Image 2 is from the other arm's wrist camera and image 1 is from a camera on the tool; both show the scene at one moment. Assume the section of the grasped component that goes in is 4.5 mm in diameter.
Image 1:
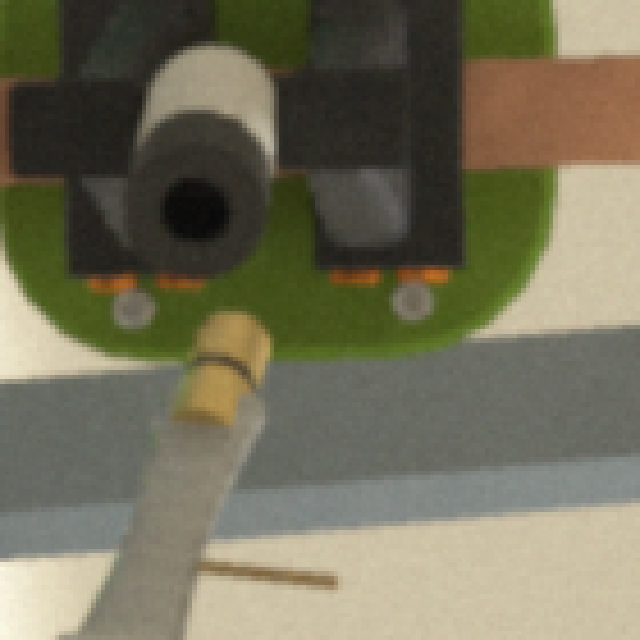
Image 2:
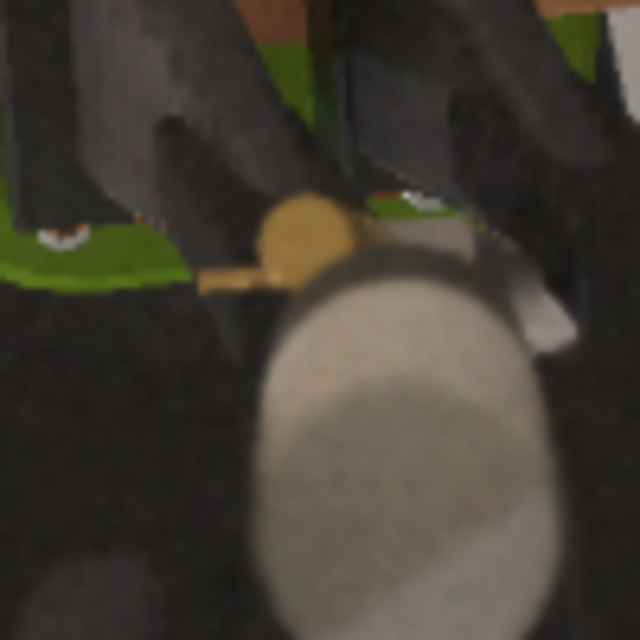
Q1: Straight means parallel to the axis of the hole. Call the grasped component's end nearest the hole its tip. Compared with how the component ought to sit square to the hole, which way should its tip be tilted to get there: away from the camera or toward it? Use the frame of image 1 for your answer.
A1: Away from the camera
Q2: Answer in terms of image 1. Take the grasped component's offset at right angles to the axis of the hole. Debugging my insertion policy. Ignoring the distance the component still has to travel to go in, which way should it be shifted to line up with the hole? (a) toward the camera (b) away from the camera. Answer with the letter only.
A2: b
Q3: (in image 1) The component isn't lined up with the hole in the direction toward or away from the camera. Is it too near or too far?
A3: Too near
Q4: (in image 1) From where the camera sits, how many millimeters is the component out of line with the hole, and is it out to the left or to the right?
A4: 3.8 mm, to the right
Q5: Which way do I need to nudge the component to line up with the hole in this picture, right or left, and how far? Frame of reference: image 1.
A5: Left, 3.8 mm
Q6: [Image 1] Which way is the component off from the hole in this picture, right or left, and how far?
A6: Right, 3.8 mm
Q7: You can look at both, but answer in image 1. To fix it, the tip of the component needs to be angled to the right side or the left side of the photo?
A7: It needs to be angled to the left side.
